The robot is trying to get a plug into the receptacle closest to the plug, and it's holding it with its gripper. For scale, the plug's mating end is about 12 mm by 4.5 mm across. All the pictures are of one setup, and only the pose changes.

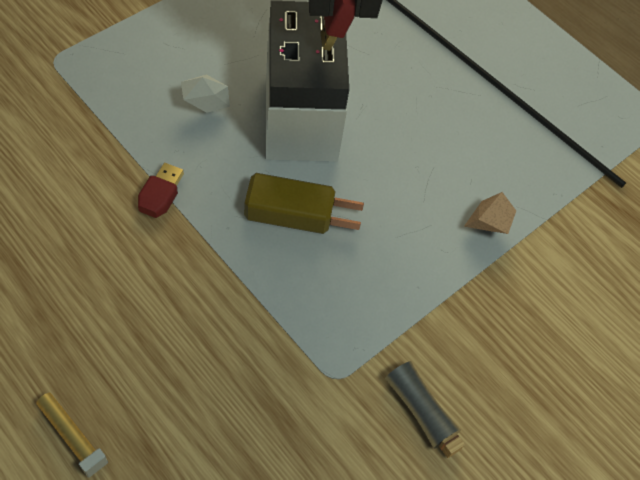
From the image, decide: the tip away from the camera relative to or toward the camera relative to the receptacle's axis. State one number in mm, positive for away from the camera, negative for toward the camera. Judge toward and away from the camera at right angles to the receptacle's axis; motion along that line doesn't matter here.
-1.5

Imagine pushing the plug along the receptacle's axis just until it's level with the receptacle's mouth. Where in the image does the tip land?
(323, 54)

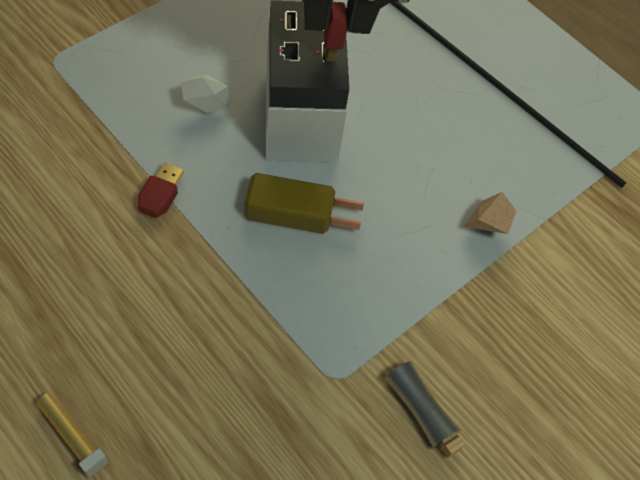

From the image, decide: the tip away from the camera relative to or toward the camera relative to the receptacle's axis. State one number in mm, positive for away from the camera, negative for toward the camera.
-0.8

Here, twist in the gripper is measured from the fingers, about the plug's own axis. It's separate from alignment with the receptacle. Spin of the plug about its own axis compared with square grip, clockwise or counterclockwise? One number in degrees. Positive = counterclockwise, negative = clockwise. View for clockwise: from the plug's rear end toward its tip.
0

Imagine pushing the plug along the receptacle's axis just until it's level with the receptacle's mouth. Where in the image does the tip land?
(330, 53)
